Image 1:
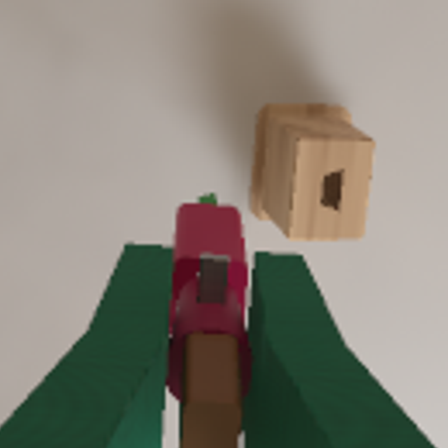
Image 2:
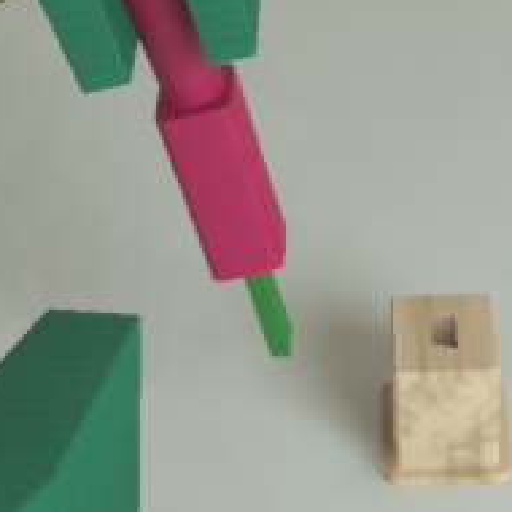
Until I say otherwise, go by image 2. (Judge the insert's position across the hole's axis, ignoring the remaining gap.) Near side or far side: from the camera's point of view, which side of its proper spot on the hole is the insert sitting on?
Near side
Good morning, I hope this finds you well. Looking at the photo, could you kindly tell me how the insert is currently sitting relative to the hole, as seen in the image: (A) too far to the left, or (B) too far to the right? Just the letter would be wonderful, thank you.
A
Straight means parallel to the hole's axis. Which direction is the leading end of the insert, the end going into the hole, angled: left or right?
right
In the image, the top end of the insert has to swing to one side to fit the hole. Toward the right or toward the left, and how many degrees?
Toward the right, 13°
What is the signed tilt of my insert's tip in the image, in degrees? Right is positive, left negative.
13°
